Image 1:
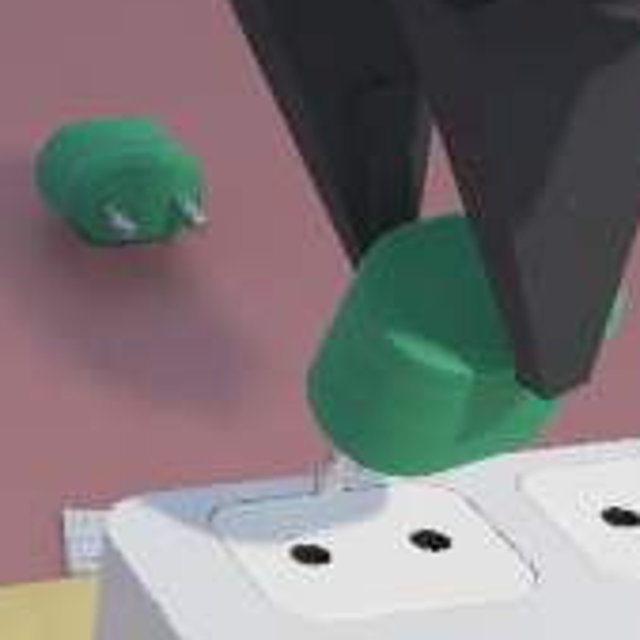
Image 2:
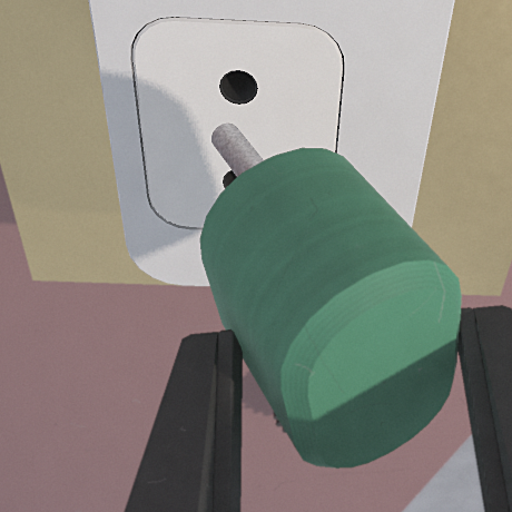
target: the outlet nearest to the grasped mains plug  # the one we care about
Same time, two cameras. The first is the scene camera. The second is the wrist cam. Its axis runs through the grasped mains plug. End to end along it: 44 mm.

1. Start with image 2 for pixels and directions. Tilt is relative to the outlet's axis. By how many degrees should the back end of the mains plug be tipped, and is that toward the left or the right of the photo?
27°, toward the left.
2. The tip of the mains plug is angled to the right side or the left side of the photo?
It is angled to the left side.
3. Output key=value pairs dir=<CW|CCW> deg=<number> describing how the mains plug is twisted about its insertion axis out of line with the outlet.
dir=CCW deg=10
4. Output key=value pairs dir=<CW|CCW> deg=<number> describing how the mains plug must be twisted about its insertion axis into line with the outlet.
dir=CW deg=10
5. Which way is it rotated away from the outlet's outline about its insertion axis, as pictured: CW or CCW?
CCW
